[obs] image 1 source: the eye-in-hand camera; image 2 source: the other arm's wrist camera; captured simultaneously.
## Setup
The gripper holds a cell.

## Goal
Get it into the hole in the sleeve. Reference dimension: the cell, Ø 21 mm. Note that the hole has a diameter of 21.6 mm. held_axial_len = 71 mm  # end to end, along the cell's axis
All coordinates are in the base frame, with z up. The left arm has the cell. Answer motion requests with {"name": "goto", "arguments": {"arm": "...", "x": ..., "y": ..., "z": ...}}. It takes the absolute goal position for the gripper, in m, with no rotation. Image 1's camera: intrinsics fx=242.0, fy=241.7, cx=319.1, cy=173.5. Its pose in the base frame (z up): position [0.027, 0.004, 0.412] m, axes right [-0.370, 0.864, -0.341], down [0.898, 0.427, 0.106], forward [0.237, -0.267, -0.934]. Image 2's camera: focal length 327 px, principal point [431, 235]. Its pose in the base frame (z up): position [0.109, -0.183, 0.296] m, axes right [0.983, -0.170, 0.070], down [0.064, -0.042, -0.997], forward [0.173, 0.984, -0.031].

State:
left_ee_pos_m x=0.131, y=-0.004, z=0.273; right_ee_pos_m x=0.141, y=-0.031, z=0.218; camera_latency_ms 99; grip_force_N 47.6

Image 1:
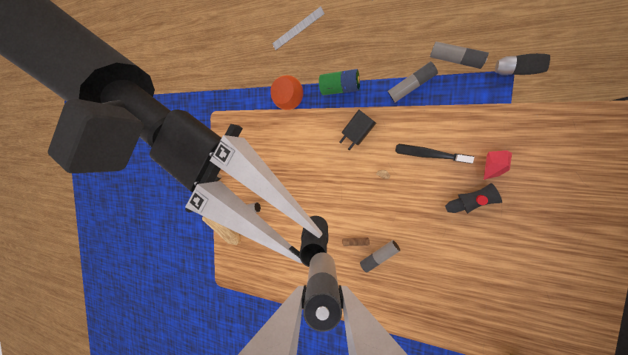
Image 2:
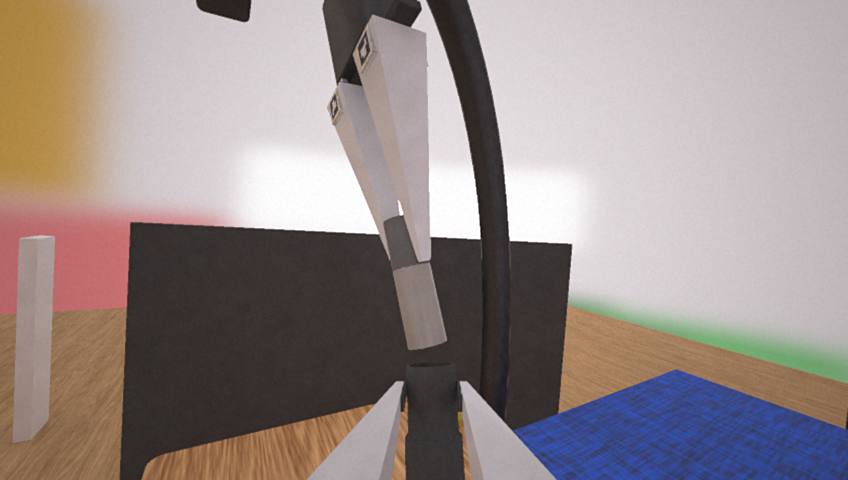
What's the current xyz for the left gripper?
x=0.131, y=-0.004, z=0.273

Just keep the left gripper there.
{"name": "goto", "arguments": {"arm": "left", "x": 0.131, "y": -0.004, "z": 0.273}}
